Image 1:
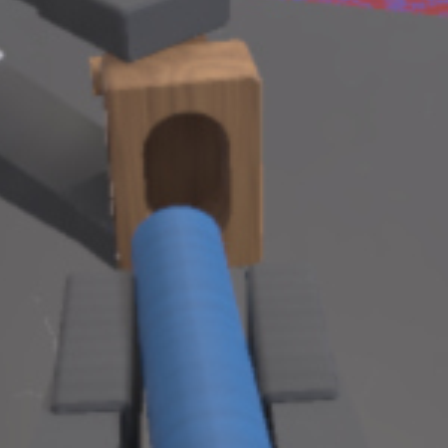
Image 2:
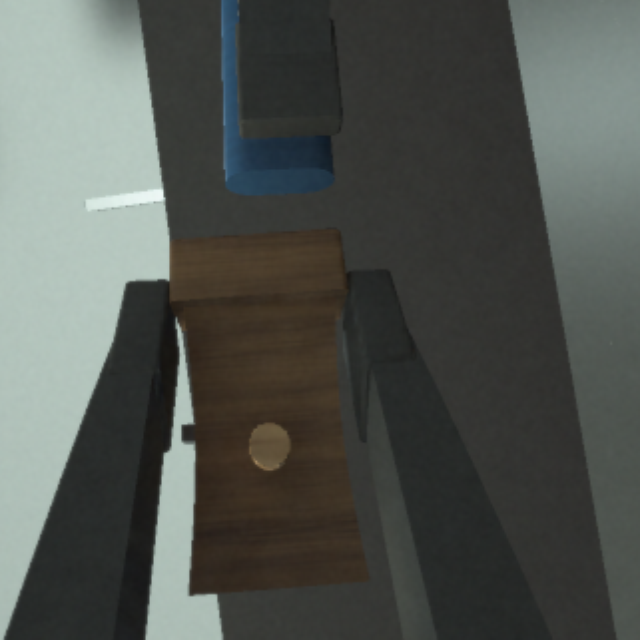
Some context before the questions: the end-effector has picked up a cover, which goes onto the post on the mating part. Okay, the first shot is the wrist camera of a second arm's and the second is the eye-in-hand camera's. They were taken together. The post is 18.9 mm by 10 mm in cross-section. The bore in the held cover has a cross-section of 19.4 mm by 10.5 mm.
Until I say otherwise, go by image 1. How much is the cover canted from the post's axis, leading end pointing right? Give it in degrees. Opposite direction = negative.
1

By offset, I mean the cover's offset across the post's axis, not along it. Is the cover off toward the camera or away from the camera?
toward the camera

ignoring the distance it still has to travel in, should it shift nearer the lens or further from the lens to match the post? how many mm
further from the lens, 4.3 mm

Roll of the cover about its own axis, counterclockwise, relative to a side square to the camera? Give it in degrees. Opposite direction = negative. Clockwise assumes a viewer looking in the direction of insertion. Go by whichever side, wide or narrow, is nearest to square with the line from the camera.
9
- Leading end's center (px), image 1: [187, 182]
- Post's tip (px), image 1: [177, 276]
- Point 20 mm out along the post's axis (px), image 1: [161, 179]
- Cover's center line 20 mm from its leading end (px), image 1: [169, 105]
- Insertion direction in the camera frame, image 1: [0.14, 0.47, -0.87]
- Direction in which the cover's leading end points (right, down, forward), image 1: [0.15, 0.45, -0.88]
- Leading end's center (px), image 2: [255, 253]
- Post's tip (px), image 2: [279, 182]
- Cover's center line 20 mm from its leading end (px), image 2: [264, 375]
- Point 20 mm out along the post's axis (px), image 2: [287, 295]
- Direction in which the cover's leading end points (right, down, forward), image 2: [-0.07, -0.88, 0.47]
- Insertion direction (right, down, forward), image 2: [-0.05, -0.89, 0.45]
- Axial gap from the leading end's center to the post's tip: 11.8 mm
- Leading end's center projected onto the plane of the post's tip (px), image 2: [253, 189]
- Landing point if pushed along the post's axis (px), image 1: [200, 240]
